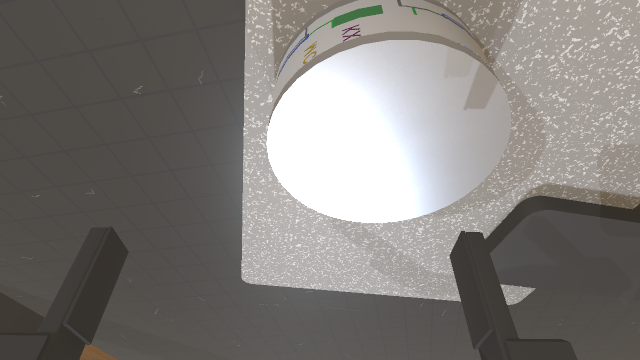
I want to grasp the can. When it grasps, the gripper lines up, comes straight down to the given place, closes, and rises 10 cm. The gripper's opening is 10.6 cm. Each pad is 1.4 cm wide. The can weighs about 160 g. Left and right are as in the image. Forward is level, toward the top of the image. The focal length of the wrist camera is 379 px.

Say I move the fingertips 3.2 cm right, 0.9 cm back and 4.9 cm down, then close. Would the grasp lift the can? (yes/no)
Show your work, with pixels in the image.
Open fingertips: (248, 154) and (498, 157)
Their height above the table: 1.8 cm
Way in: clear.
The fingers overlap it by 1.7 cm from their tips.
Width at the pads: 8.1 cm
Once gripped, the pads press on it about 15° from head-on.
Weight: about 160 g
Center of mass: (380, 121), 1.8 cm horizontally from the middle of where it's gripped
The pads can hold that.
Answer: yes

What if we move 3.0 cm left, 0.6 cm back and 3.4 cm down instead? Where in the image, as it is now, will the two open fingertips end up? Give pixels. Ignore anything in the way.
(81, 174) and (353, 177)

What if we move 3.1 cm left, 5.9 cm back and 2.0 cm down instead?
(120, 274) and (346, 277)

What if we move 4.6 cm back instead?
(164, 303) and (425, 307)
